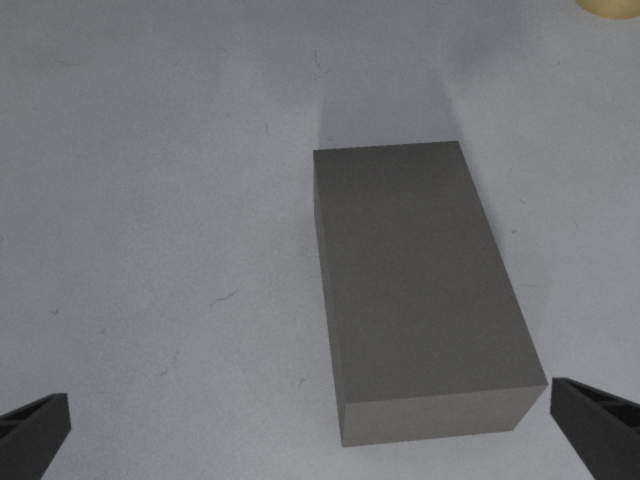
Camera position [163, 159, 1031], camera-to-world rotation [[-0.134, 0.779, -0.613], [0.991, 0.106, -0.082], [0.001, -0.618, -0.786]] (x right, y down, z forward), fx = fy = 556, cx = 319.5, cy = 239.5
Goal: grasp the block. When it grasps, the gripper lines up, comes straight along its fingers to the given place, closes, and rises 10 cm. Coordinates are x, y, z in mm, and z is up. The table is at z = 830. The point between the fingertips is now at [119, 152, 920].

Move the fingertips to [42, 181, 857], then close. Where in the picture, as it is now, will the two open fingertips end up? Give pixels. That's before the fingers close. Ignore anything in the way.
[288, 285] and [551, 278]

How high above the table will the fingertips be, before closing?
27 mm

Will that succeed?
Yes.

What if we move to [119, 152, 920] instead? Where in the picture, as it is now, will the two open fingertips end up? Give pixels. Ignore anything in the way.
[69, 411] and [550, 395]

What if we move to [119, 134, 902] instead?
[25, 430] and [450, 416]

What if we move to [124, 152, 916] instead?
[66, 441] and [547, 425]

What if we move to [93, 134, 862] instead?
[113, 393] and [425, 384]

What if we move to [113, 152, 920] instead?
[85, 382] and [551, 368]

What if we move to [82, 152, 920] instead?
[130, 267] and [533, 256]

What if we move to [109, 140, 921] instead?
[33, 356] and [491, 343]
